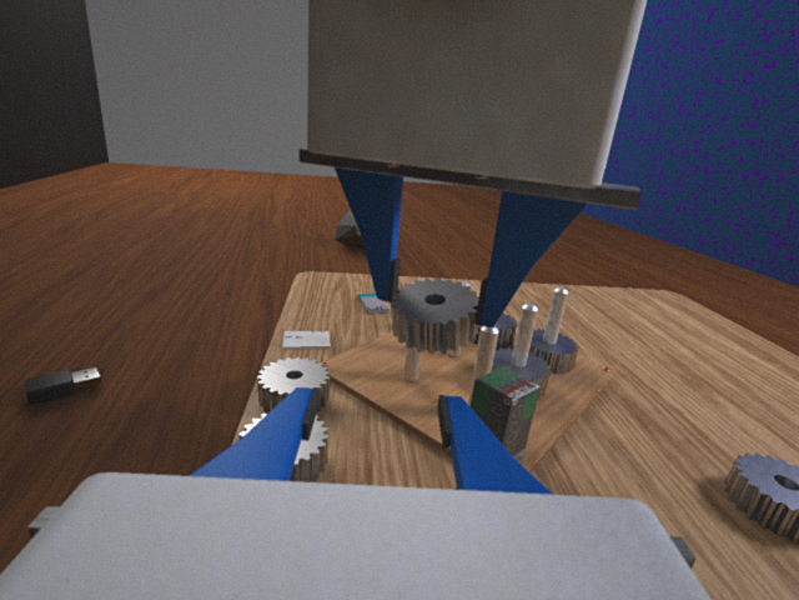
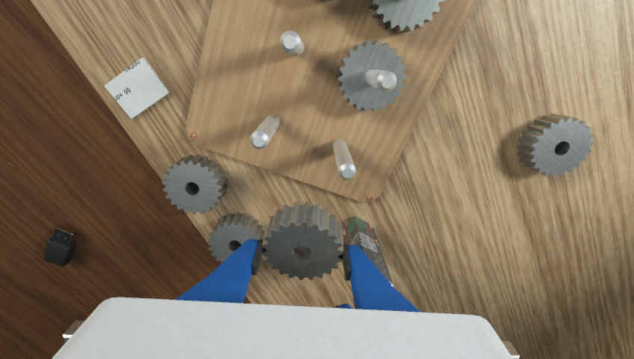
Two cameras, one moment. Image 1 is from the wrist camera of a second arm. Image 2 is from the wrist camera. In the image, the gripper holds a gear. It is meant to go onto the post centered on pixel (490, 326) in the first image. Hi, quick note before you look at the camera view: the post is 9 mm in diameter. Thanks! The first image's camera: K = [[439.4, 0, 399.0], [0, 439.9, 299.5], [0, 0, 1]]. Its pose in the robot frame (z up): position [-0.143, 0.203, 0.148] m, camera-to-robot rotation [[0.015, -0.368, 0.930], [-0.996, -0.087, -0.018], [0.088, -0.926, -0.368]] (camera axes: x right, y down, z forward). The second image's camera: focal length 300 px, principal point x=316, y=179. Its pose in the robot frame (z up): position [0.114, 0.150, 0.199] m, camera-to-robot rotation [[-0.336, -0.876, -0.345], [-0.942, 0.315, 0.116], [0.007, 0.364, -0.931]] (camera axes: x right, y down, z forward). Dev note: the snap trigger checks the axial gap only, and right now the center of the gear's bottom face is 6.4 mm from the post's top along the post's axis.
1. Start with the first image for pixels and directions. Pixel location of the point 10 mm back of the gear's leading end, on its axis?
x=435, y=309

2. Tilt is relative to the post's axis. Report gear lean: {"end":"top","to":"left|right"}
{"end":"top","to":"left"}

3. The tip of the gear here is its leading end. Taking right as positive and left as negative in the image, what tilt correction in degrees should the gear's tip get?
-5°

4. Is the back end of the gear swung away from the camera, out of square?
No

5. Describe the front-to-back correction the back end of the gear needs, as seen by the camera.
Leaning away from the camera

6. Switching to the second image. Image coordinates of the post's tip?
x=347, y=173

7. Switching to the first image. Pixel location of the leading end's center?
x=435, y=327

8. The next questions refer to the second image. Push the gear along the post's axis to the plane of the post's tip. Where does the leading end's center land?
x=305, y=225

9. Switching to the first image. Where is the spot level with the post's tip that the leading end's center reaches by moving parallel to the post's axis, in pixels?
x=433, y=339

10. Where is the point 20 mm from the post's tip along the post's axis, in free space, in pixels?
x=497, y=289

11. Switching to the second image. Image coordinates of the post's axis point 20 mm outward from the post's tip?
x=352, y=188

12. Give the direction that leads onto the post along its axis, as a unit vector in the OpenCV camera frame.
[-0.01, -0.36, 0.93]

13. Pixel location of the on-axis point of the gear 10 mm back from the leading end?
x=303, y=245

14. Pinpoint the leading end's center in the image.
x=305, y=231

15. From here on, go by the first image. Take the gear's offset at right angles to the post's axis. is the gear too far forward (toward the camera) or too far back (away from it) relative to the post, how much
too far forward, 26.0 mm

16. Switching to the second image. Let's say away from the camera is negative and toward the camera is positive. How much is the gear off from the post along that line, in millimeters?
-27.9 mm
